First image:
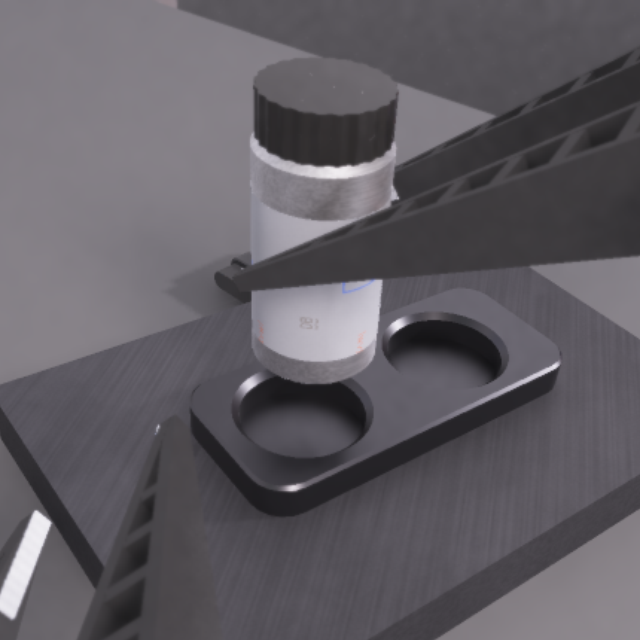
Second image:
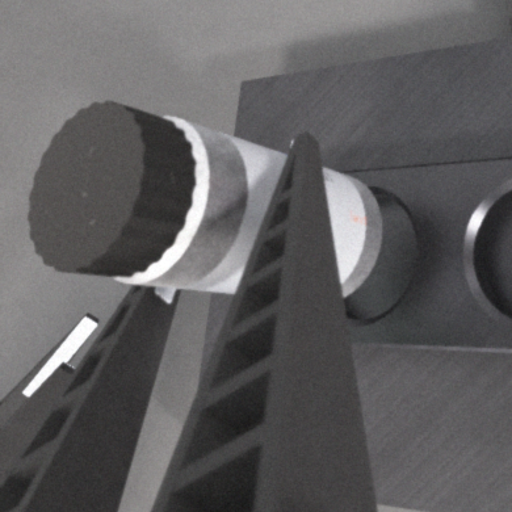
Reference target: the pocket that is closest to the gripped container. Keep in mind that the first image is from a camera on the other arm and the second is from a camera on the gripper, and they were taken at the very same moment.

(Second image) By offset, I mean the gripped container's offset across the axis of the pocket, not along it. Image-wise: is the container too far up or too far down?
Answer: Too far up

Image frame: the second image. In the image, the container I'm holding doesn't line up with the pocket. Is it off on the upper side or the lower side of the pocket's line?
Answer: upper

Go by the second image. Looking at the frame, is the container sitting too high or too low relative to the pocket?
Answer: Too high

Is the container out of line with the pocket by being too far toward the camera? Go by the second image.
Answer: Yes
